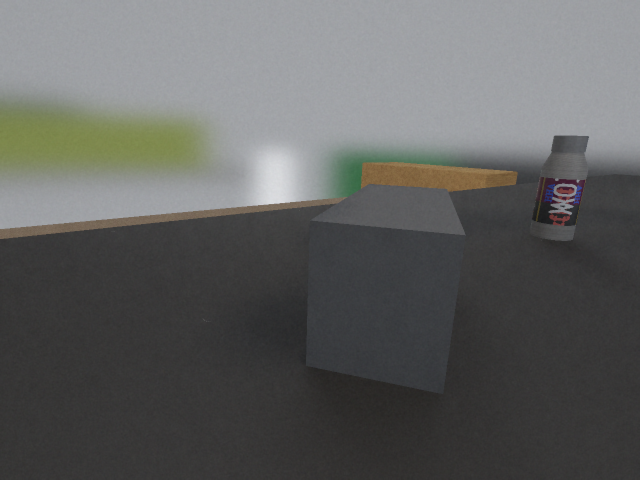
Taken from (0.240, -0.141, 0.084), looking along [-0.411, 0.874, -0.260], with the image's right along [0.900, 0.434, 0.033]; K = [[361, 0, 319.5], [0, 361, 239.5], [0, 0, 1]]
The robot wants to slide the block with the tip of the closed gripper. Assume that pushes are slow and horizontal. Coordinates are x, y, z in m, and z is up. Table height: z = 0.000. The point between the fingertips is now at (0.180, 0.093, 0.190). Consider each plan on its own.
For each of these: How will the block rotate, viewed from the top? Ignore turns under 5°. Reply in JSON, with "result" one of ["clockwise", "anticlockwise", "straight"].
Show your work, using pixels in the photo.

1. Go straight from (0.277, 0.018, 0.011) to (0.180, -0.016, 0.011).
Center of mass: (394, 255)
Path: (572, 343) to (315, 321)
Looking along the push, its line passes 0.045 m left of the center of mass.
Pushing on the left turns it clockwise.
Answer: {"result": "clockwise"}

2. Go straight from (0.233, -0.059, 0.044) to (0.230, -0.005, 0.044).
Center of mass: (394, 255)
Path: (441, 324) to (454, 260)
Looking along the push, its line passes 0.030 m right of the center of mass.
Pushing on the right turns it counterclockwise.
Answer: {"result": "anticlockwise"}

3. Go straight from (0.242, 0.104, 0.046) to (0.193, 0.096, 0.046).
Center of mass: (394, 255)
Path: (493, 213) to (410, 207)
Looking along the push, its line passes 0.058 m right of the center of mass.
Pushing on the right turns it counterclockwise.
Answer: {"result": "anticlockwise"}

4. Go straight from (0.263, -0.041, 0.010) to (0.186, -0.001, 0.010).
Center of mass: (394, 255)
Path: (549, 434) to (343, 312)
Looking along the push, its line passes 0.040 m left of the center of mass.
Pushing on the left turns it clockwise.
Answer: {"result": "clockwise"}

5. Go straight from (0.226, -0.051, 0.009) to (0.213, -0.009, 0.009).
Center of mass: (394, 255)
Path: (405, 417) to (396, 338)
The line of the push goes through the center of mass.
That leaves almost no lever to turn it.
Answer: {"result": "straight"}

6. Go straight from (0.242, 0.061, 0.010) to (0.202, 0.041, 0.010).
Center of mass: (394, 255)
Path: (481, 290) to (399, 288)
The line of the push goes through the center of mass.
That leaves almost no lever to turn it.
Answer: {"result": "straight"}
